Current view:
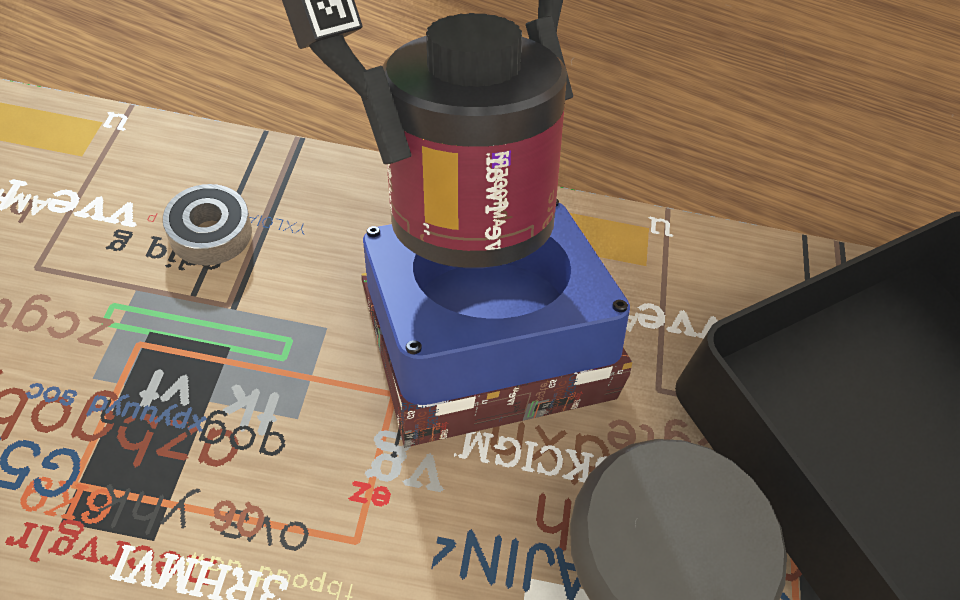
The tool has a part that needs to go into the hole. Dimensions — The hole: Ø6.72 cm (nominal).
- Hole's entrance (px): [491, 265]
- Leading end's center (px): [472, 221]
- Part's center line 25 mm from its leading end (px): [473, 166]
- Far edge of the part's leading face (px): [474, 179]
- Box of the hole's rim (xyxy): [413, 219, 571, 318]
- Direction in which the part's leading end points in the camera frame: [-0.01, 0.76, 0.65]
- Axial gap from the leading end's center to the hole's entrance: 26.6 mm
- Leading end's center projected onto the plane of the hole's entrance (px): [472, 272]

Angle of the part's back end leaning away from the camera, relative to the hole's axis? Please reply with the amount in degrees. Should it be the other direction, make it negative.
0

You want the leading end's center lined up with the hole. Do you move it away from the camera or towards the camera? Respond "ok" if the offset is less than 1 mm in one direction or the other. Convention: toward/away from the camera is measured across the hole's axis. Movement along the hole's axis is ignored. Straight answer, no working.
Away

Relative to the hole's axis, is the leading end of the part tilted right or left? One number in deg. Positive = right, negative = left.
0
